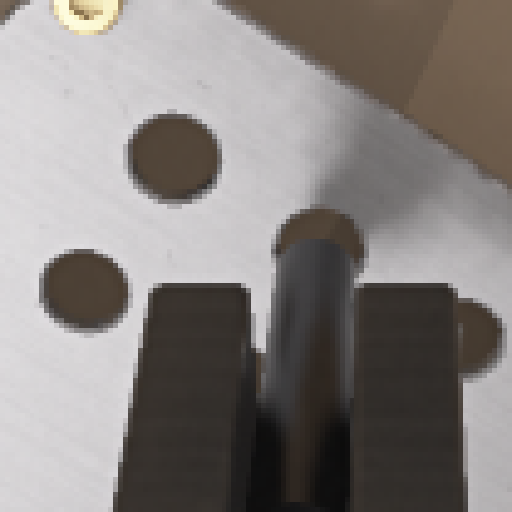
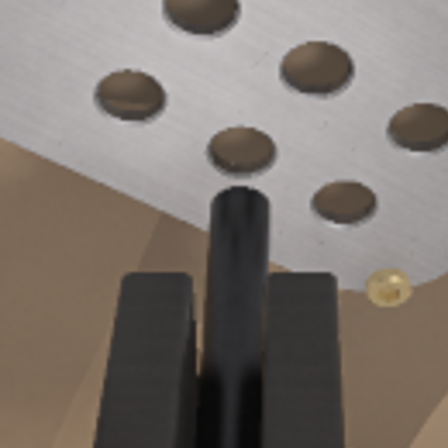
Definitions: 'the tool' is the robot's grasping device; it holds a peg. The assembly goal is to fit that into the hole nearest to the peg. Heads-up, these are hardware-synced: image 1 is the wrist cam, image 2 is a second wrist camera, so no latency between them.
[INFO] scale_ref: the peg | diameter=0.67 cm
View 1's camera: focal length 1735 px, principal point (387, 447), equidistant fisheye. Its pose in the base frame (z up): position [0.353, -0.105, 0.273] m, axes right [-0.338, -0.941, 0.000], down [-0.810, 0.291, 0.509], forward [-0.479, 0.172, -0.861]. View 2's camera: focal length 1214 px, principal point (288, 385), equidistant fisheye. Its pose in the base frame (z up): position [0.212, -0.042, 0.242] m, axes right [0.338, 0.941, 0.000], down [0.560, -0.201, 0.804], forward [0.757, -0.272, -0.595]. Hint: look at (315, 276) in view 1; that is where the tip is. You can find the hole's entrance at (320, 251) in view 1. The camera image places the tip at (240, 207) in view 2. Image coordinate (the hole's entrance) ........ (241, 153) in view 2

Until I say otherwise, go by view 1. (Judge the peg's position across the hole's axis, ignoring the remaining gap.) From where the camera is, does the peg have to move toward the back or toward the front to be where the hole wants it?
back
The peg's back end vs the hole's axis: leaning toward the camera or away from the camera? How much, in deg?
Toward, 1 degree
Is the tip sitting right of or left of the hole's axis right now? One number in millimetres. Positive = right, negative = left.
-0.2
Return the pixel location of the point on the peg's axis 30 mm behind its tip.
(302, 466)
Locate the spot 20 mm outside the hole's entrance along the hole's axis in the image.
(310, 363)
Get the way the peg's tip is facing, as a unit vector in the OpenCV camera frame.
[-0.01, -0.49, 0.87]
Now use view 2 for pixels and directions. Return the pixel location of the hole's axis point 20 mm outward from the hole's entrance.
(236, 284)
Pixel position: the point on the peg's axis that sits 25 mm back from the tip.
(232, 392)
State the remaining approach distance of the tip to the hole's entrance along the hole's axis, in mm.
7.5 mm
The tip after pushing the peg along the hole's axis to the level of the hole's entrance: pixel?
(242, 161)
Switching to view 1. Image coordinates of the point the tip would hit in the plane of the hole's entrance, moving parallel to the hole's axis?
(319, 238)
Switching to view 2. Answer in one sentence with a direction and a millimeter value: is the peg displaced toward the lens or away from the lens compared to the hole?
It is displaced 1.2 mm away from the lens.
